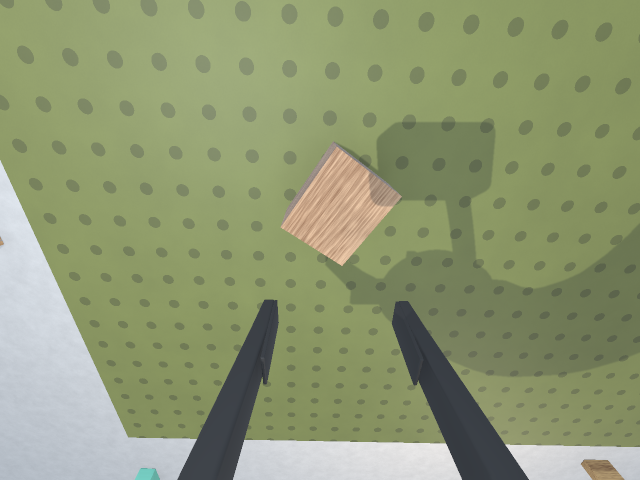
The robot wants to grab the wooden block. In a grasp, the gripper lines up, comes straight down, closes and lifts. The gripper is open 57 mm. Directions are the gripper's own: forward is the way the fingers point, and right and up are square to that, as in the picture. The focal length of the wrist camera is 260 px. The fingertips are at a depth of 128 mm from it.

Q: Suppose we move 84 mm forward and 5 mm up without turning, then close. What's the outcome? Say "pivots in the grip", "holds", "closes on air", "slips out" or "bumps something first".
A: slips out

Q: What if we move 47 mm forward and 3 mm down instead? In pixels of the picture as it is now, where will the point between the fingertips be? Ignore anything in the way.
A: (331, 267)

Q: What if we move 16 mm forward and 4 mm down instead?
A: (333, 297)

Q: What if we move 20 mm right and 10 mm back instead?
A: (379, 327)

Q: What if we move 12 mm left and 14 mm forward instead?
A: (311, 294)

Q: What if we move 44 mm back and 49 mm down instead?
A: (337, 475)

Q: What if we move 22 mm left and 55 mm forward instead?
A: (299, 257)

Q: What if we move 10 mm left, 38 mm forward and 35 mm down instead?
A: (315, 314)

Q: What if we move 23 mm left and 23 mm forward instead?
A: (293, 285)
